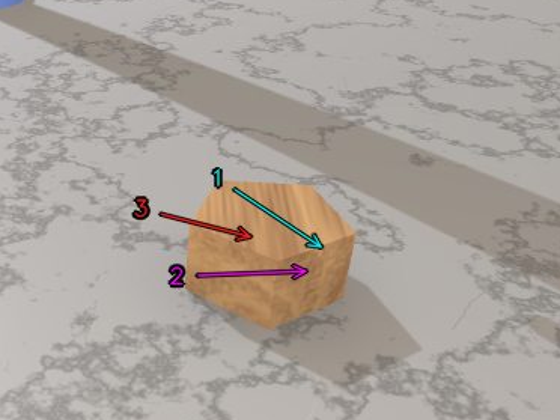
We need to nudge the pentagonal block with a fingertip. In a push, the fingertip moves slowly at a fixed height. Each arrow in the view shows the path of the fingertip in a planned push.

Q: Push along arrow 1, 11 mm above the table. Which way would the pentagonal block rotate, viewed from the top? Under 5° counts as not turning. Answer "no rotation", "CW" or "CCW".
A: CW
